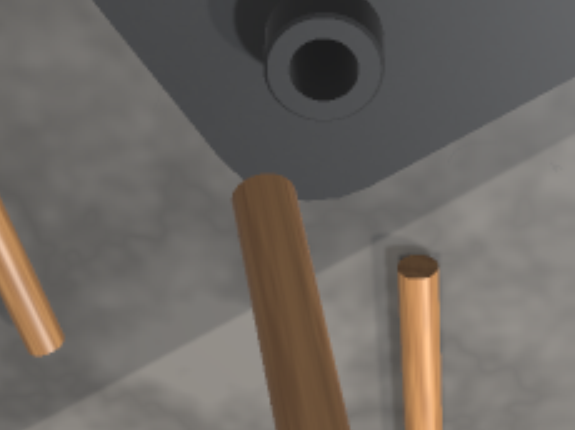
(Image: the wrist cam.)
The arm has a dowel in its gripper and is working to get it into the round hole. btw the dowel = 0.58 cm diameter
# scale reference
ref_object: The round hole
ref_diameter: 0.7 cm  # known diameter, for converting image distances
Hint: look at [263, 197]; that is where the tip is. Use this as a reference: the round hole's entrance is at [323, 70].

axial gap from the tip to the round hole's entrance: 20.1 mm

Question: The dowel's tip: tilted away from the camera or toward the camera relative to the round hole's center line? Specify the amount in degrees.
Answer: toward, 12 degrees

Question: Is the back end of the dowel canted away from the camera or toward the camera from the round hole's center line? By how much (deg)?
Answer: away, 12 degrees

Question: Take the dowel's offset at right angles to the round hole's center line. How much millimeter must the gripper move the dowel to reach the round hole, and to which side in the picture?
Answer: 5.2 mm to the right

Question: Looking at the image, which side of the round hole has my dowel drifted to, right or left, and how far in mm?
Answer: Left, 5.2 mm
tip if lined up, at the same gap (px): [323, 181]

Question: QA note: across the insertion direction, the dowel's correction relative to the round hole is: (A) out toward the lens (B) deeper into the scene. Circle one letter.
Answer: A
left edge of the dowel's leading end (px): [231, 200]
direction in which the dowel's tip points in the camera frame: [-0.18, -0.78, 0.60]

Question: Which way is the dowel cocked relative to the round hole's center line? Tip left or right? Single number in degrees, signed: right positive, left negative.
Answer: -11
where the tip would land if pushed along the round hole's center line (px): [270, 84]
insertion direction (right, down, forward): [-0.01, -0.65, 0.76]
